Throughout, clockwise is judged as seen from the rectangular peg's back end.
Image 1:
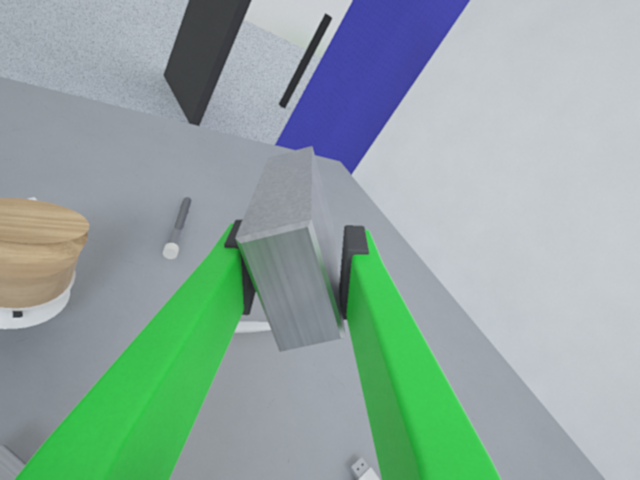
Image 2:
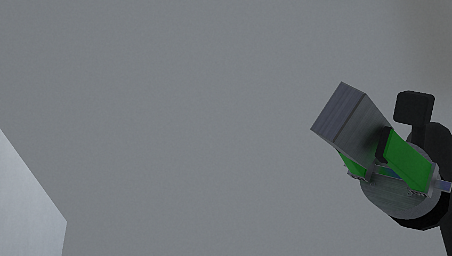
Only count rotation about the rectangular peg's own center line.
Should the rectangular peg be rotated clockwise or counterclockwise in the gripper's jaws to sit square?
Clockwise
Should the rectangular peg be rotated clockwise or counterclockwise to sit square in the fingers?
Clockwise
